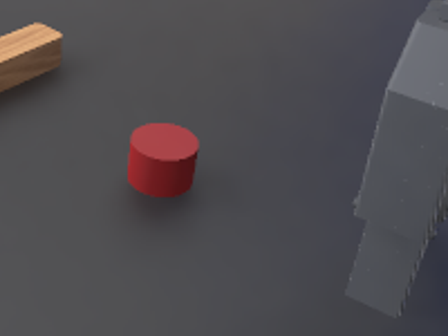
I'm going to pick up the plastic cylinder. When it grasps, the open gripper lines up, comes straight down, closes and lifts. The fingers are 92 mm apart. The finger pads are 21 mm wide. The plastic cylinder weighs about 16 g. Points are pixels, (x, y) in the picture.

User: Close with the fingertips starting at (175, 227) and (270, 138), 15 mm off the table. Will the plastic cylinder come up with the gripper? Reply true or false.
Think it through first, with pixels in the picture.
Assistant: Way in: clear.
Between the pads: nothing. They close 8 mm to the side of it.
Answer: false
